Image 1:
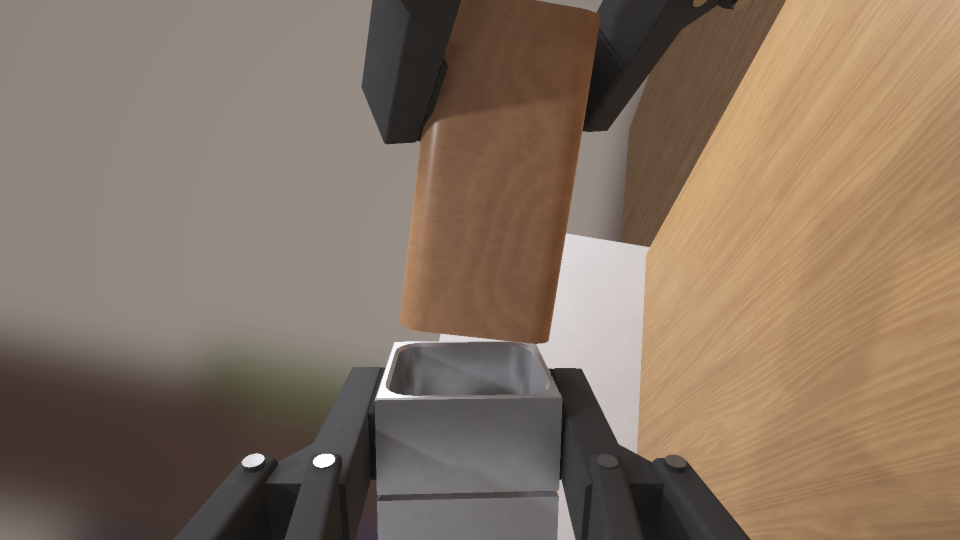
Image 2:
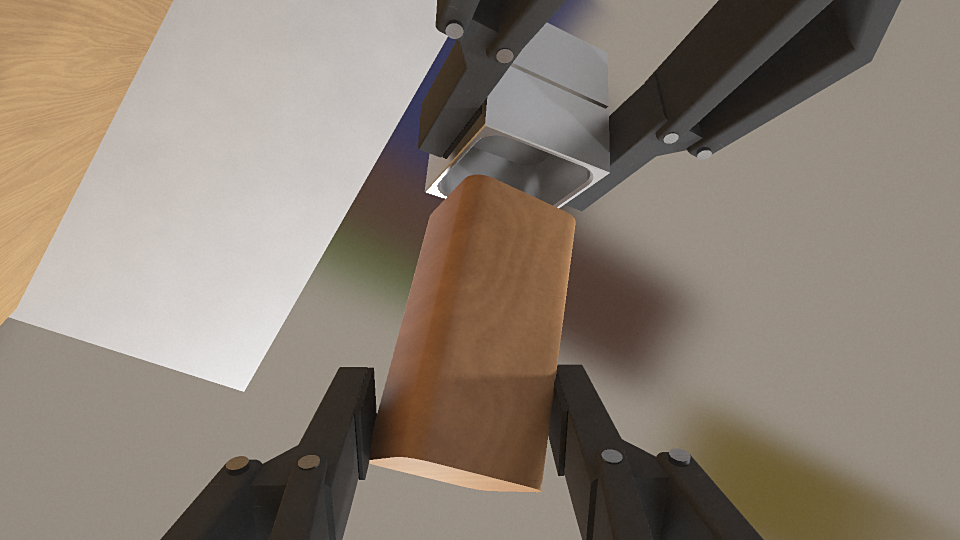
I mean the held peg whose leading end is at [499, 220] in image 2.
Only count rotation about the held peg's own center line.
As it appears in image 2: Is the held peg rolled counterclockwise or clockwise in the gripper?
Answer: clockwise
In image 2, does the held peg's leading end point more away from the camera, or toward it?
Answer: away
